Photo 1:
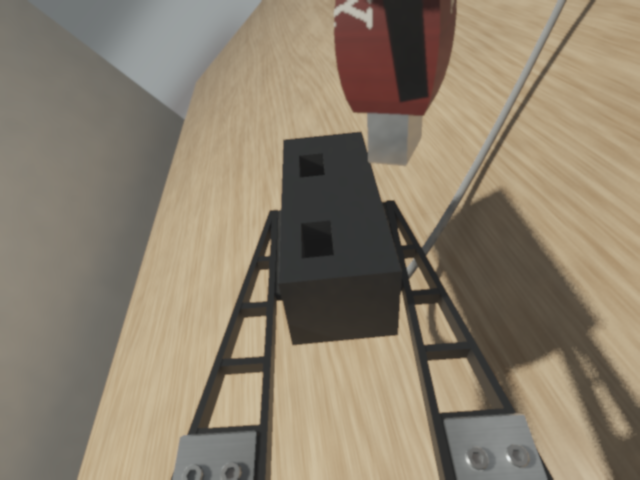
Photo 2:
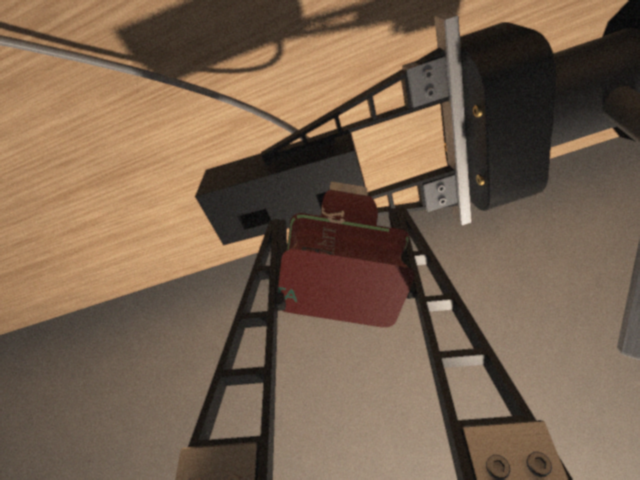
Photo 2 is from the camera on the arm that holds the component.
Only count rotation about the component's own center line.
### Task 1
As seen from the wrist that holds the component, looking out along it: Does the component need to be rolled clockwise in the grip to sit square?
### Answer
No
